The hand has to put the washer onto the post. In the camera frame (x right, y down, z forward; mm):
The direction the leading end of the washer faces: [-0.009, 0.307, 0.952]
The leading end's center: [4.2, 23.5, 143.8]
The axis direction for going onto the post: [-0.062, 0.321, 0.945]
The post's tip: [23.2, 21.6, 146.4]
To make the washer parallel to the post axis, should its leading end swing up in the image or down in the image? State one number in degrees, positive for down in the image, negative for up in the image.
+1

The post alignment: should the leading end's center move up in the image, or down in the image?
Up

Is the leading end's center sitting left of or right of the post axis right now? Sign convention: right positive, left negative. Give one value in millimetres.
-19.2

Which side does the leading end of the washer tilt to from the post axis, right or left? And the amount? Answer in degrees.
Right, 3 deg
